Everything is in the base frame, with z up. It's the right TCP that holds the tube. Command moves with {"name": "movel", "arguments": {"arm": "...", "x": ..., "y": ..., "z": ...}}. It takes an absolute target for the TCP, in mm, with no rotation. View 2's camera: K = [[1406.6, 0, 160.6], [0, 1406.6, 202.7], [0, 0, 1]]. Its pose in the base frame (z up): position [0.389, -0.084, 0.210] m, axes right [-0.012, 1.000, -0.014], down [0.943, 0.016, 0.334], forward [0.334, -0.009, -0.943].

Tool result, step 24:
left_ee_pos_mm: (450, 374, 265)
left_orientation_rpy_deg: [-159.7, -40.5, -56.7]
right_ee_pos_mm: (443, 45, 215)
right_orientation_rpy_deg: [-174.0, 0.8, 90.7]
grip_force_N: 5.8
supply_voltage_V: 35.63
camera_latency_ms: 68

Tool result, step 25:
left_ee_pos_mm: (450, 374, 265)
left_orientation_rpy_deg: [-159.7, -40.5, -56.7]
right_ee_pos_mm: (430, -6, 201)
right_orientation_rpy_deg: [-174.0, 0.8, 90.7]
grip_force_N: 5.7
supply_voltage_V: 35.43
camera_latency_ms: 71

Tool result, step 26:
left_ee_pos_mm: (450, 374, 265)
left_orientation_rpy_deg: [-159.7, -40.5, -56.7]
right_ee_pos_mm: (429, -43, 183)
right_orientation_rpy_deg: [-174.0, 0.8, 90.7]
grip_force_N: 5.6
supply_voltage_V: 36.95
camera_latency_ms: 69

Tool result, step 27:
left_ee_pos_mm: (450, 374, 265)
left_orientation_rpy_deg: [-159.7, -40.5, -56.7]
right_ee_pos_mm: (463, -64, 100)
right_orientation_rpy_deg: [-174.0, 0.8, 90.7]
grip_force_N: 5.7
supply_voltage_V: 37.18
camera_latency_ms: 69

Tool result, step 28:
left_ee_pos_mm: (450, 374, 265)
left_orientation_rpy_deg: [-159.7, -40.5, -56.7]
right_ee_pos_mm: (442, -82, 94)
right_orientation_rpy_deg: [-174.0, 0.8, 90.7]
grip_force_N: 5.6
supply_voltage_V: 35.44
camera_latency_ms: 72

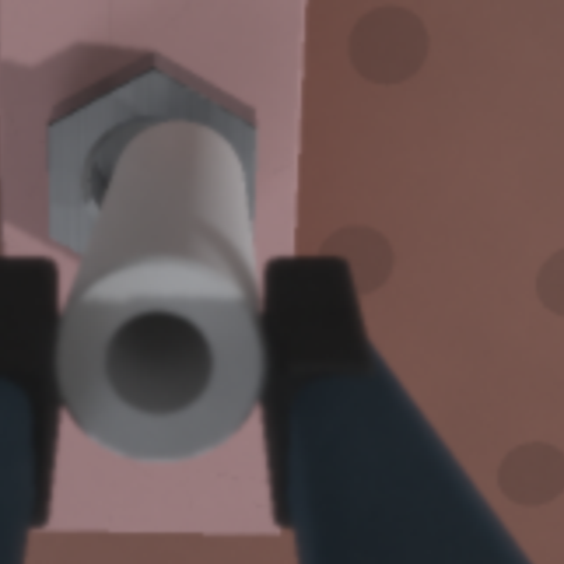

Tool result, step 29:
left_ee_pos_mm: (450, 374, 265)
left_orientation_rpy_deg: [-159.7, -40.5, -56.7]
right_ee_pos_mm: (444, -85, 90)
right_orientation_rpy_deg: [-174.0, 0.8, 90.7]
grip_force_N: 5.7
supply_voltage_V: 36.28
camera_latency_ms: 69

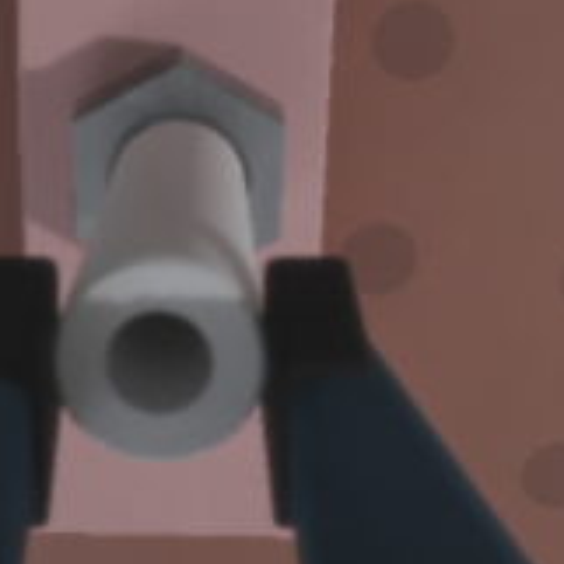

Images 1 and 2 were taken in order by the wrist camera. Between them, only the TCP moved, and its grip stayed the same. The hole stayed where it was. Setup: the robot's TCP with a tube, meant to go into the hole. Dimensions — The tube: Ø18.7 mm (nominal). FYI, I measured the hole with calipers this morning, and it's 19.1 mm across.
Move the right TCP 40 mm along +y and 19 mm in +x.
{"name": "movel", "arguments": {"arm": "right", "x": 463, "y": -45, "z": 90}}
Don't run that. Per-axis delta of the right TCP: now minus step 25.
(14, -79, -111)
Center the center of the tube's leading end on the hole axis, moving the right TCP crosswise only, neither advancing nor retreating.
{"name": "movel", "arguments": {"arm": "right", "x": 446, "y": -85, "z": 90}}
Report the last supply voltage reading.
36.28 V
